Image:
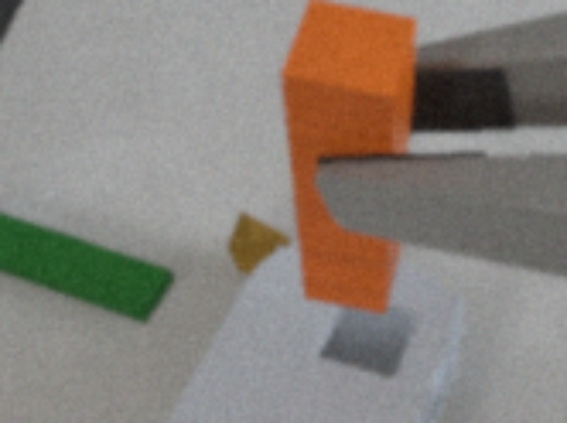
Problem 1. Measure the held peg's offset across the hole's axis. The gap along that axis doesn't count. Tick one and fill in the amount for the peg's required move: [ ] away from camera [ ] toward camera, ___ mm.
Toward camera, 6 mm
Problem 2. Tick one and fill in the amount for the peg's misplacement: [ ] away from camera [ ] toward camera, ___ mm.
Away from camera, 6 mm
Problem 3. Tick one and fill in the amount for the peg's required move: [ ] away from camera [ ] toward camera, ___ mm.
Toward camera, 6 mm
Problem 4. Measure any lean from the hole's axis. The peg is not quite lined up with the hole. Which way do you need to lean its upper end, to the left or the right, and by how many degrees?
To the left, 6°
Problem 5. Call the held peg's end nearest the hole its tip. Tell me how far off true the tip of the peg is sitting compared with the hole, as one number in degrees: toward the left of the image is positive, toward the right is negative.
6°
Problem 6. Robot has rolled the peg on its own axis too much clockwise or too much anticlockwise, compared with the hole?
anticlockwise
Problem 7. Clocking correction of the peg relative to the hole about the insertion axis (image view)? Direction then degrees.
CW 9 deg
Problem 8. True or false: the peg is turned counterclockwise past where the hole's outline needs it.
True
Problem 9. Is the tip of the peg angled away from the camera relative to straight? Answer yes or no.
yes
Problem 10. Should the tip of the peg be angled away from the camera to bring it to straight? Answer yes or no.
no
